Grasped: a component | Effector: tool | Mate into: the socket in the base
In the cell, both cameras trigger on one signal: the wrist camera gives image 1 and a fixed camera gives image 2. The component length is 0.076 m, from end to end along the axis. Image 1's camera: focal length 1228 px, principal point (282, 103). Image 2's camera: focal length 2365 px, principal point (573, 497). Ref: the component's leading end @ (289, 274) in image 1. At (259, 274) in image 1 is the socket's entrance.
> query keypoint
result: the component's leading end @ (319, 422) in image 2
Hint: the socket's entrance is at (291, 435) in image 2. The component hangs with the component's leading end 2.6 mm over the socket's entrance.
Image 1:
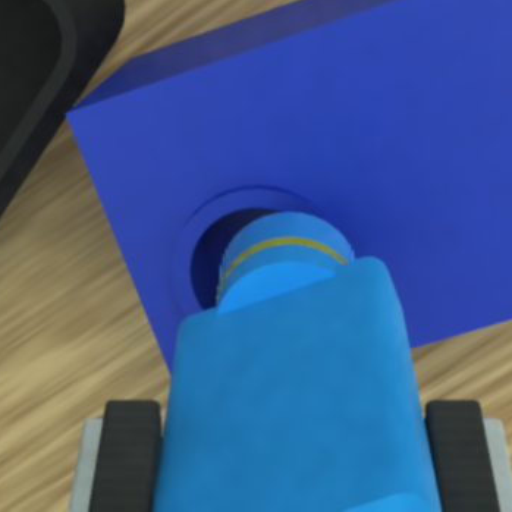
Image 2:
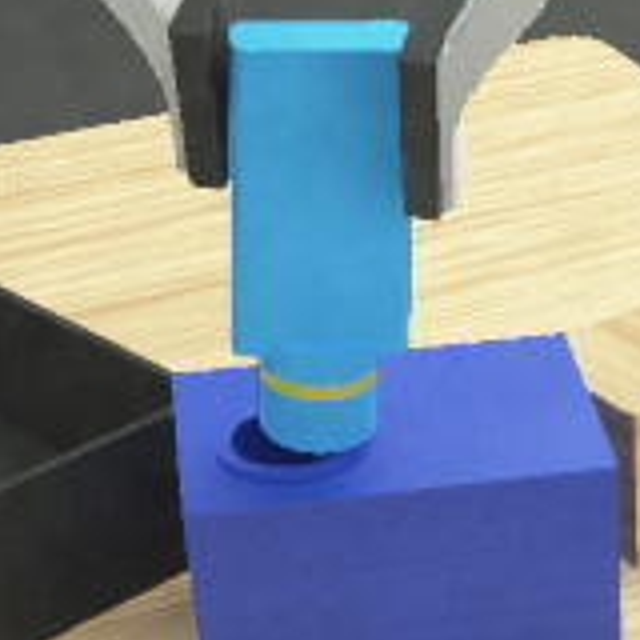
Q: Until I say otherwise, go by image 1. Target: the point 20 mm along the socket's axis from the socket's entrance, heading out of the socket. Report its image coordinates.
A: (243, 323)
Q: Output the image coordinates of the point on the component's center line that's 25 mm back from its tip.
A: (290, 346)
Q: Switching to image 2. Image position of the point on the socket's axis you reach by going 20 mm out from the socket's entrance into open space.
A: (282, 338)
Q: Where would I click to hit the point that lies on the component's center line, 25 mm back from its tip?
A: (320, 303)
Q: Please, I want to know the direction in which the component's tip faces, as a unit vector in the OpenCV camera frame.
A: [-0.07, 0.82, 0.56]
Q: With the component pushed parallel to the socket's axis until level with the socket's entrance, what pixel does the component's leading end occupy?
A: (320, 434)
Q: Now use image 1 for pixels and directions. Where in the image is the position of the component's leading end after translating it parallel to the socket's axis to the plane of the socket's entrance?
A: (290, 268)
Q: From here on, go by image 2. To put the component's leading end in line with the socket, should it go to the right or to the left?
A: Left
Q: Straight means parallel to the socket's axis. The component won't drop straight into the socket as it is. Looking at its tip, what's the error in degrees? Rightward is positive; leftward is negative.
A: -5°
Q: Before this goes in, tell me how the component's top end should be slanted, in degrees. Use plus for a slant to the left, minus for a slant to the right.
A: +5°
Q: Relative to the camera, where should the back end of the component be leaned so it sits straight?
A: Away from the camera
